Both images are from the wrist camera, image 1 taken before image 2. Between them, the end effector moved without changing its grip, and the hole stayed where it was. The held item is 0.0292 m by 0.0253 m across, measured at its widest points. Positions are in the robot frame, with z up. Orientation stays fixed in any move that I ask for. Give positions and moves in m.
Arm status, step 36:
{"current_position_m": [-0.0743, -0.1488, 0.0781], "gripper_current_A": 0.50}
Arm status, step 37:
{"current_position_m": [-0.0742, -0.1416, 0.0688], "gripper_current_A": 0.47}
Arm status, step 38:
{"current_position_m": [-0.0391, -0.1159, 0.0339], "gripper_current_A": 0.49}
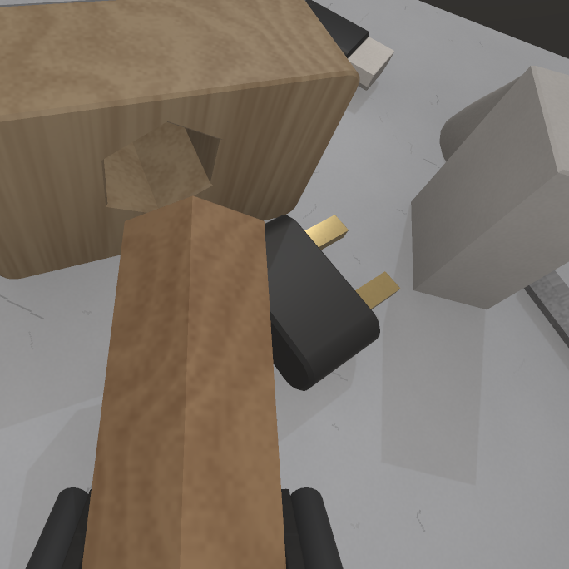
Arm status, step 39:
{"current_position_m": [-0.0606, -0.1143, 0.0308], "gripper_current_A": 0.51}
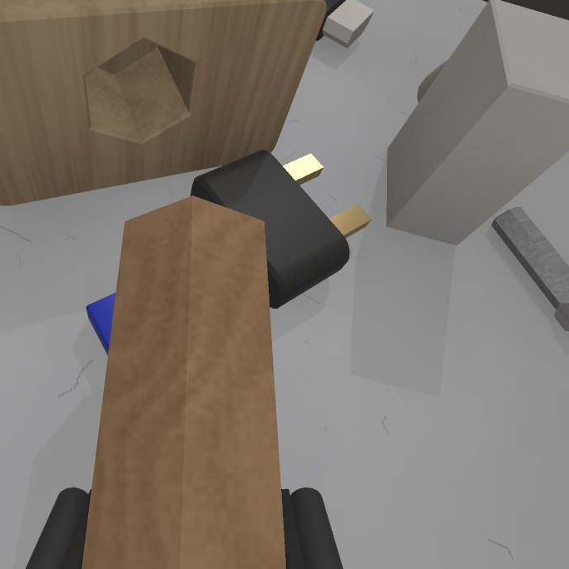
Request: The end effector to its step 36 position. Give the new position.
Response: [-0.0743, -0.1488, 0.0781]
